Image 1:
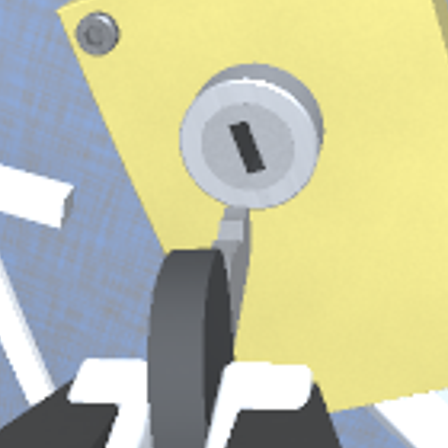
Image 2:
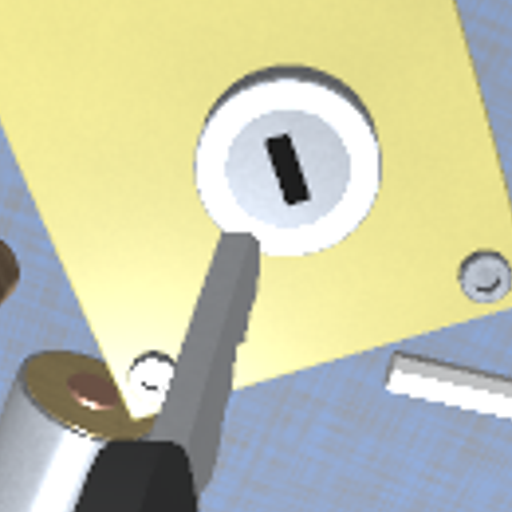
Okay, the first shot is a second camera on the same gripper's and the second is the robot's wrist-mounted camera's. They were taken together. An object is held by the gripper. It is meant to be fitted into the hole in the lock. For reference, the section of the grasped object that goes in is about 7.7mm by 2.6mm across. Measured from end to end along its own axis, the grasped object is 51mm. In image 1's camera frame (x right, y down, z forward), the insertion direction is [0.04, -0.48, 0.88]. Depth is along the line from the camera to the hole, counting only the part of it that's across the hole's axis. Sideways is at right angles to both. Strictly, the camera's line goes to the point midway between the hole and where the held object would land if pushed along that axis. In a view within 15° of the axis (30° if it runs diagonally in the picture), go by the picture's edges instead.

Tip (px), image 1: (239, 220)
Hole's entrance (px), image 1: (247, 147)
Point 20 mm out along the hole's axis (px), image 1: (218, 213)
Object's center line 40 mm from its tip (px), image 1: (200, 379)
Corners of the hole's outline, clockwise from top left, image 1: (228, 125), (246, 120), (266, 169), (247, 174)
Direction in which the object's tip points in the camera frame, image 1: [-0.08, -0.30, 0.95]
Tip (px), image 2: (245, 252)
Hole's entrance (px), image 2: (287, 169)
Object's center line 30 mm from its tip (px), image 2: (174, 486)
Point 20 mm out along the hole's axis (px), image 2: (284, 229)
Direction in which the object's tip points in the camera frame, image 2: [0.08, -0.65, 0.75]
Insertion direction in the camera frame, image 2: [-0.04, -0.50, 0.86]
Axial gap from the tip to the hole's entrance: 23 mm
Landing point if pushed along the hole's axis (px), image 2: (256, 177)
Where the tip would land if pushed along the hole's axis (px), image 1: (270, 142)
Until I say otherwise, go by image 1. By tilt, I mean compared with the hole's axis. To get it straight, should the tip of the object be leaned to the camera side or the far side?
Lean it 12.8° to the camera side.
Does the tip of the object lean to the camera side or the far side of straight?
It leans to the far side, by 12.8°.
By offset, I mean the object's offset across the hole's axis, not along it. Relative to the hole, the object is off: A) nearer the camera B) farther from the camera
A
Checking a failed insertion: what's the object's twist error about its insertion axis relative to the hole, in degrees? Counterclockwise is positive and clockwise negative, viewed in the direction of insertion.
-17.2°
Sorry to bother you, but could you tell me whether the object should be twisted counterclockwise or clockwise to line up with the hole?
Counterclockwise
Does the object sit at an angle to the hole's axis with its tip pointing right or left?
Left
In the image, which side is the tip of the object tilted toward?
Left
